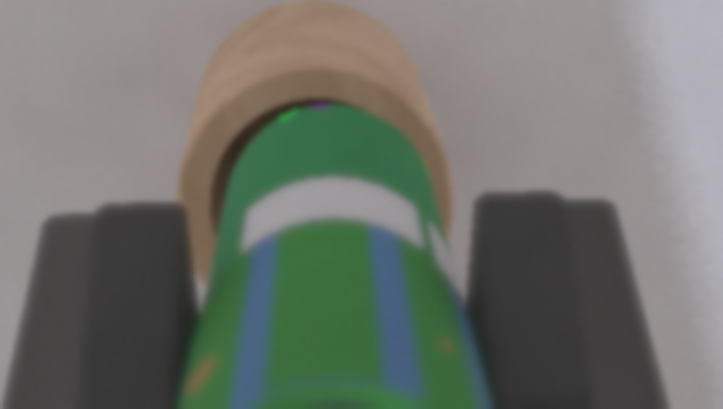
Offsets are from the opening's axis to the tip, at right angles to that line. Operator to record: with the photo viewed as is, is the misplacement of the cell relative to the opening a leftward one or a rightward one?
Rightward
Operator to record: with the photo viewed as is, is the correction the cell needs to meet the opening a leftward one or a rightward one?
Leftward
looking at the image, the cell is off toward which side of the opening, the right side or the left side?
the right side
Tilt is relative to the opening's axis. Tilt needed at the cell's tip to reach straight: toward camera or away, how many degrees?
Toward, 2.3°
